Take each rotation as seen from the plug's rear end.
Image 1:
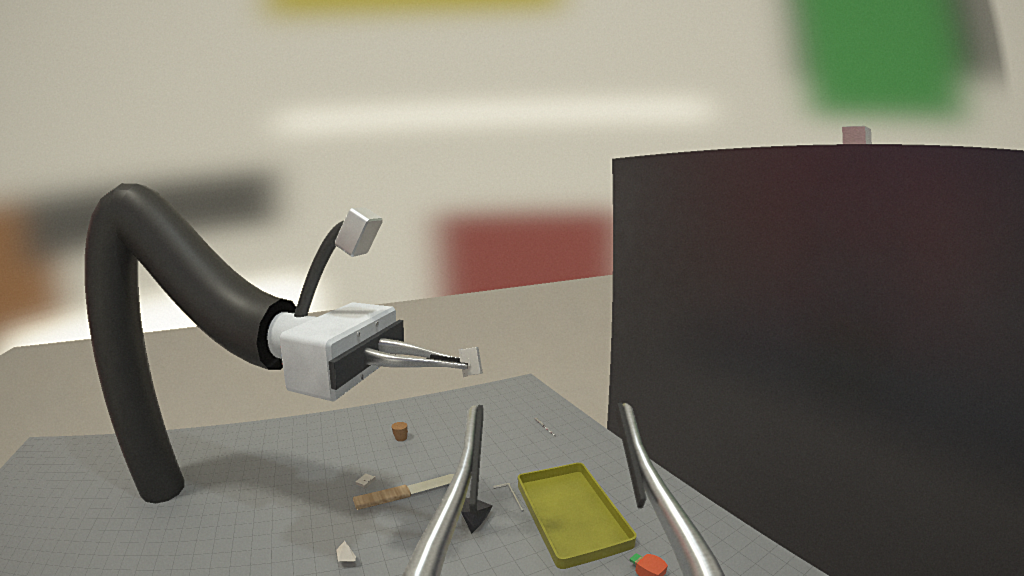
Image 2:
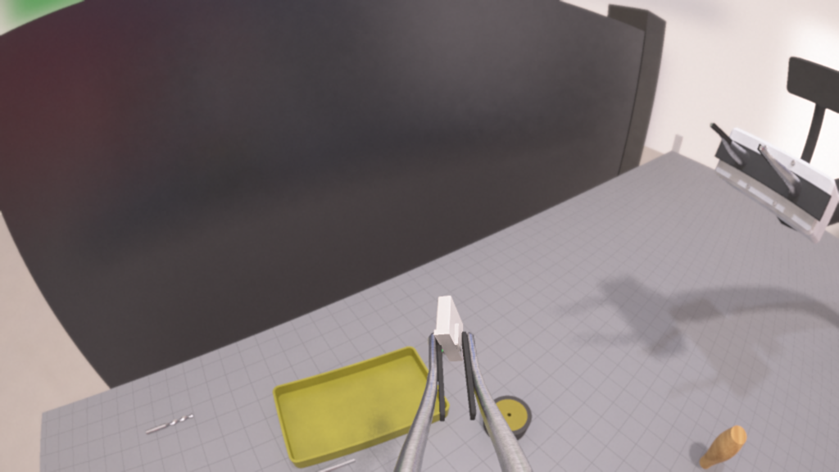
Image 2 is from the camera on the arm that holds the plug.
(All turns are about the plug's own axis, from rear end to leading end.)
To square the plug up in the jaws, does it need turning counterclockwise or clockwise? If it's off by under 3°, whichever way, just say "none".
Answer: clockwise
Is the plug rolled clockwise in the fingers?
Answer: no
